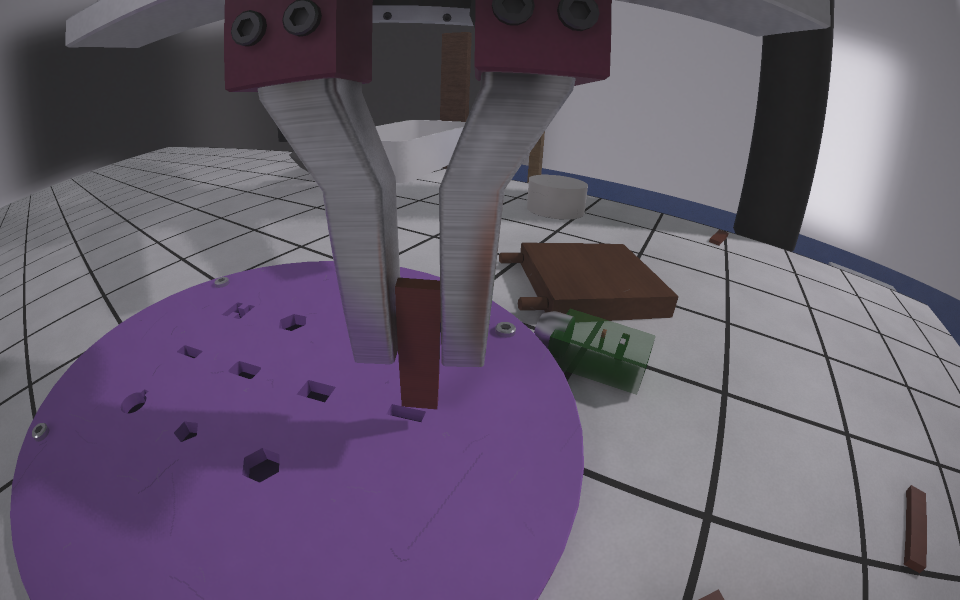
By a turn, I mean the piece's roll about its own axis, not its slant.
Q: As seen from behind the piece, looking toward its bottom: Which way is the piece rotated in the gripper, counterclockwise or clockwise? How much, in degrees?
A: 0°
